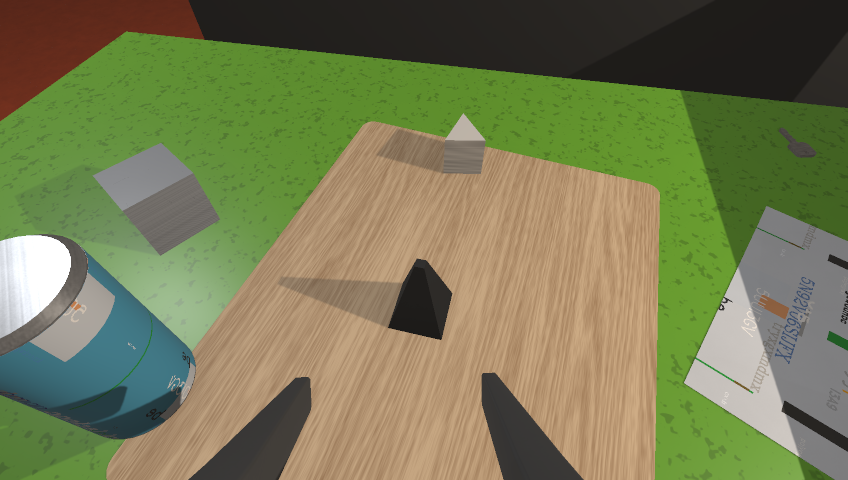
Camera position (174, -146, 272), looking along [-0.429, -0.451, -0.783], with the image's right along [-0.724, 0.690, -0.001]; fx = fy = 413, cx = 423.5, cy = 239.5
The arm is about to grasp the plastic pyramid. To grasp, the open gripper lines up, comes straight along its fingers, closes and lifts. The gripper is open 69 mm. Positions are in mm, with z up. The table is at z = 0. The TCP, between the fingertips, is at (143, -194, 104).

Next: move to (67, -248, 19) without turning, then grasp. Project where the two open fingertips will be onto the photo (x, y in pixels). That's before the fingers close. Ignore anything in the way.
(383, 301) and (481, 299)

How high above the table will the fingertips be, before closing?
19 mm

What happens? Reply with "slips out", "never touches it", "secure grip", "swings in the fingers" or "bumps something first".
secure grip

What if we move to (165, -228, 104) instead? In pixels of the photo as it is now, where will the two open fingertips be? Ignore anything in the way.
(220, 371) and (386, 367)

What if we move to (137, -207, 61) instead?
(324, 394) and (461, 391)

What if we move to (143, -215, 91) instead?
(291, 368) and (444, 364)
